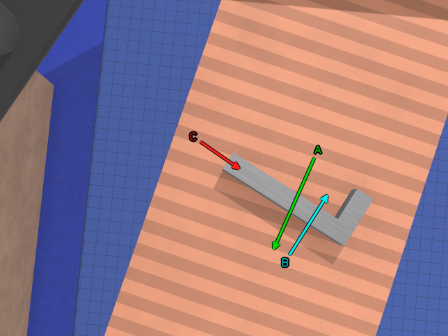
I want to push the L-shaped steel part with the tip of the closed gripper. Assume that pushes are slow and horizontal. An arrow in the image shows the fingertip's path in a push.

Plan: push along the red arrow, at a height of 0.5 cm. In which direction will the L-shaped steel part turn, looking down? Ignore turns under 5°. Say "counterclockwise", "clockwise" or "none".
none
